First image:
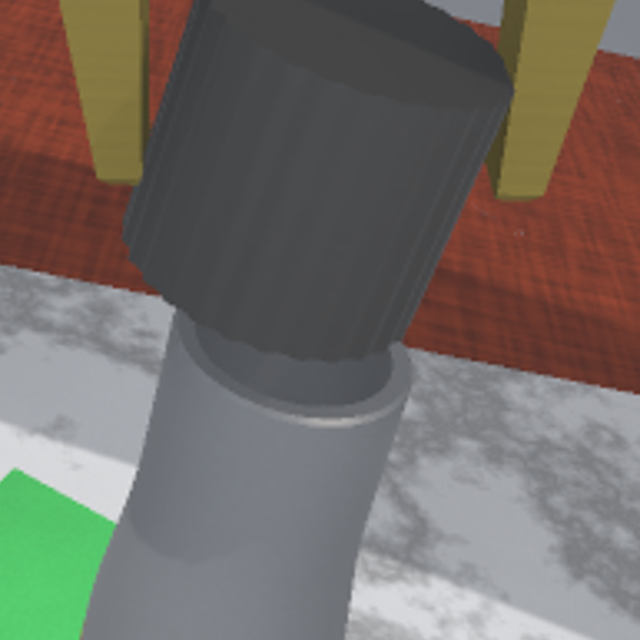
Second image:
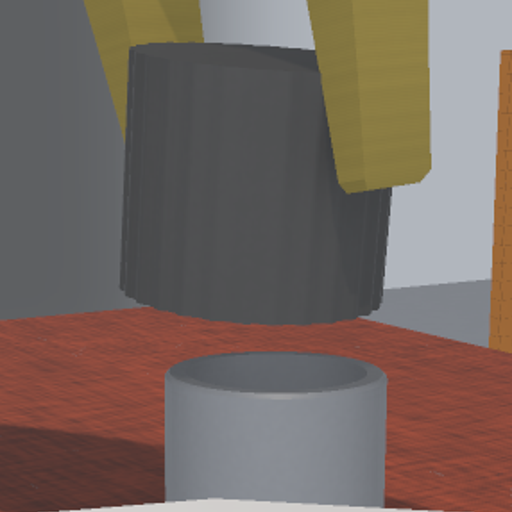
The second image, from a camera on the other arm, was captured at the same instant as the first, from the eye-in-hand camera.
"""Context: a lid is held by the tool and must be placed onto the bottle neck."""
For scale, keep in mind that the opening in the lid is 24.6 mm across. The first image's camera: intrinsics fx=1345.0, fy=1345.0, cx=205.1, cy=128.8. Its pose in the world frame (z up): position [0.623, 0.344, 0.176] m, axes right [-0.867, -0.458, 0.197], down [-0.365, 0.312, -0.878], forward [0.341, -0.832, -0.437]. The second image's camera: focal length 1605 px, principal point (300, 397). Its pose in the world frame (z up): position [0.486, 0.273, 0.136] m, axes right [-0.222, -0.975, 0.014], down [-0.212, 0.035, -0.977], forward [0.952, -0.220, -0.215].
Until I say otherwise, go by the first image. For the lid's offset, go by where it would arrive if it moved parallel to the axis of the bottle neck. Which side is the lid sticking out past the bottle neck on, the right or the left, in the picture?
left
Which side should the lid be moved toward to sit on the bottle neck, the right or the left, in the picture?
right
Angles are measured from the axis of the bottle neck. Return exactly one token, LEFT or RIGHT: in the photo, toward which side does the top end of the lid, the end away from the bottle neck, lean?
RIGHT
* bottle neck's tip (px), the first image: (294, 341)
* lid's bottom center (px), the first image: (267, 264)
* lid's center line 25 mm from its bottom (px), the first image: (357, 31)
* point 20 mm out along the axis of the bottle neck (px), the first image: (343, 163)
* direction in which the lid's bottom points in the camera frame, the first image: [-0.29, 0.85, 0.43]
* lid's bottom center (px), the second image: (251, 292)
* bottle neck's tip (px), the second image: (276, 371)
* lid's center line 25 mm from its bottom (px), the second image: (266, 61)
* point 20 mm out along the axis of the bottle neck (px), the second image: (278, 186)
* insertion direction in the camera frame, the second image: [-0.01, 0.98, 0.21]
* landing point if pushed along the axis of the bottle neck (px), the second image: (250, 364)
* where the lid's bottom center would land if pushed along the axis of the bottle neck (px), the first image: (249, 333)
